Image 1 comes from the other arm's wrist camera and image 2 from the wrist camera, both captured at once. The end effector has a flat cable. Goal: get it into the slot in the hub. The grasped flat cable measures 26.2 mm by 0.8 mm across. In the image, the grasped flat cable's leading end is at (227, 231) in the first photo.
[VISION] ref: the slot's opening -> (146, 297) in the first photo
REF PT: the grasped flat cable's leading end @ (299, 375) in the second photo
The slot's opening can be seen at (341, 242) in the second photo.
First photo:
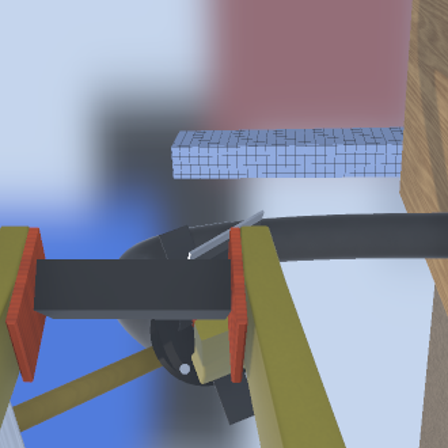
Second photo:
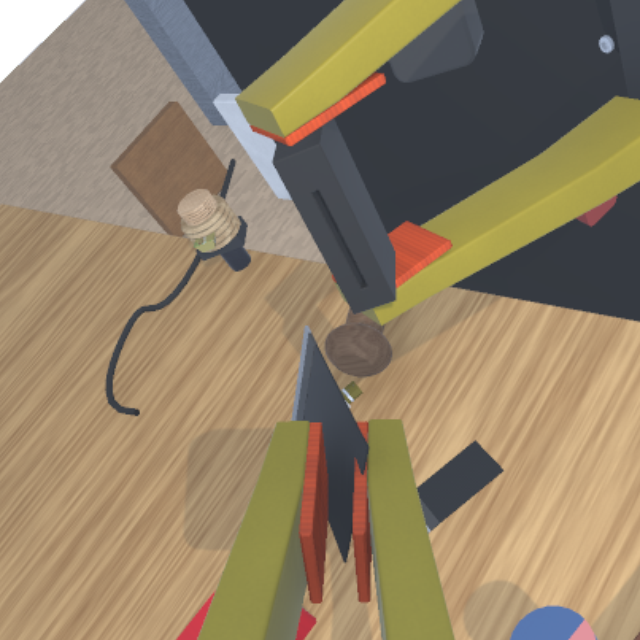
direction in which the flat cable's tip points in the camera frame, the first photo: [0.07, -0.57, -0.82]
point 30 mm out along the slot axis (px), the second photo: (334, 321)
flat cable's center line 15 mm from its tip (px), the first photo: (221, 258)
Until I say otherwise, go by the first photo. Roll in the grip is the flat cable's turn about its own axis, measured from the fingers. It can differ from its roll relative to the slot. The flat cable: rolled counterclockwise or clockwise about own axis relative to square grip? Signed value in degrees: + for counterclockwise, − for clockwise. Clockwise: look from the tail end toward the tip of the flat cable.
-12
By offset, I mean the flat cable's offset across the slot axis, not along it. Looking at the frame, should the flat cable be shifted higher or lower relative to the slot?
Lower
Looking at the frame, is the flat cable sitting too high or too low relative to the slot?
Too high
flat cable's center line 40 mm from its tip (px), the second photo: (340, 470)
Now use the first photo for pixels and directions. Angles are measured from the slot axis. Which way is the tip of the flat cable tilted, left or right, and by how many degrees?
Right, 4 degrees
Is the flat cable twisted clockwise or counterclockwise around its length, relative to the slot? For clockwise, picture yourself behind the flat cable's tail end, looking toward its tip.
clockwise
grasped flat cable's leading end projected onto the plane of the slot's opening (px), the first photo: (230, 219)
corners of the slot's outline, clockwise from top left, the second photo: (311, 193), (318, 190), (367, 287), (361, 289)
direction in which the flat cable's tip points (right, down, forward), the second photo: [-0.30, -0.49, 0.82]
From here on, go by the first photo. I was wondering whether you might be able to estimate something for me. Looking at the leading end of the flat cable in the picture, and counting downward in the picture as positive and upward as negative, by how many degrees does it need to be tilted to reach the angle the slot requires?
+20°
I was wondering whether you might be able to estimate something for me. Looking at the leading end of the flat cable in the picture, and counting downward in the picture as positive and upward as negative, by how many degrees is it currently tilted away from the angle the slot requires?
-20°
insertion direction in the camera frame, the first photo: [0.01, -0.26, -0.97]
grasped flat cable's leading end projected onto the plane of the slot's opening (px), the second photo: (304, 338)
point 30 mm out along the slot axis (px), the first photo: (152, 309)
